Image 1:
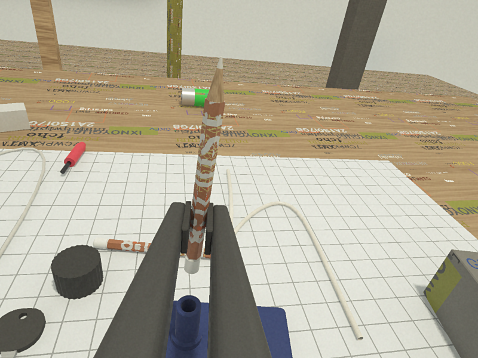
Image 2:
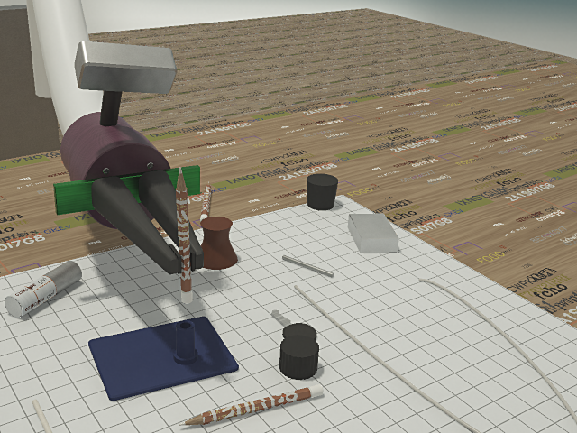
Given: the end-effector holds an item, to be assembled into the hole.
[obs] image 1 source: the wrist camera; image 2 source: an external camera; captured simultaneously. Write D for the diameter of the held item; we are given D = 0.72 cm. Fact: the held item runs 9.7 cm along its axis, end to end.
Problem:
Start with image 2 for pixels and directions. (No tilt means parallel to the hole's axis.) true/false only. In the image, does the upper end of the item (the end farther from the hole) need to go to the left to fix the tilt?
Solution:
false
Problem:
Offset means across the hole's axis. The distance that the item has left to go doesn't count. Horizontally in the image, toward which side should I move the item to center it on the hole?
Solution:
The left.
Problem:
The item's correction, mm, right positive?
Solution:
-1 mm
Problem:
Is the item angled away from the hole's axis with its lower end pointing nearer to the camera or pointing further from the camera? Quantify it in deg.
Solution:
3° further
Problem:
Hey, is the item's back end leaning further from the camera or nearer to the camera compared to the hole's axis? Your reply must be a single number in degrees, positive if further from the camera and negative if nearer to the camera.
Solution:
-3
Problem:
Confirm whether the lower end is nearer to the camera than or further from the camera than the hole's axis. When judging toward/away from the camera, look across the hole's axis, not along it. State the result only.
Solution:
Nearer
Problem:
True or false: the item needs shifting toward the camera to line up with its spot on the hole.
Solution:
False
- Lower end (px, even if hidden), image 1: (191, 269)
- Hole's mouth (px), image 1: (188, 305)
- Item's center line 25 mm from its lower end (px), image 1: (197, 228)
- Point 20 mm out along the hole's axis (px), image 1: (190, 278)
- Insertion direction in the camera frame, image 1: [-0.13, 0.84, 0.53]
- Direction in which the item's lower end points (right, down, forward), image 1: [-0.17, 0.86, 0.48]
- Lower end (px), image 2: (187, 301)
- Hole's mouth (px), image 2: (185, 325)
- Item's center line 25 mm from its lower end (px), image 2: (185, 269)
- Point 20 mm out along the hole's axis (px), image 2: (184, 299)
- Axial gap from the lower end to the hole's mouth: 21 mm
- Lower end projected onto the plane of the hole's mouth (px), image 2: (187, 328)
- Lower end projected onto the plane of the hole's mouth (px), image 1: (189, 298)
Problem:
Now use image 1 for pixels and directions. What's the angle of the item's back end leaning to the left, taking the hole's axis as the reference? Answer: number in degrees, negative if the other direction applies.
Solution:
-3
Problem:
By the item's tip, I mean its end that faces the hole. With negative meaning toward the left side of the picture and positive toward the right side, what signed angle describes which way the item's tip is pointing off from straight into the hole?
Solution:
-3°
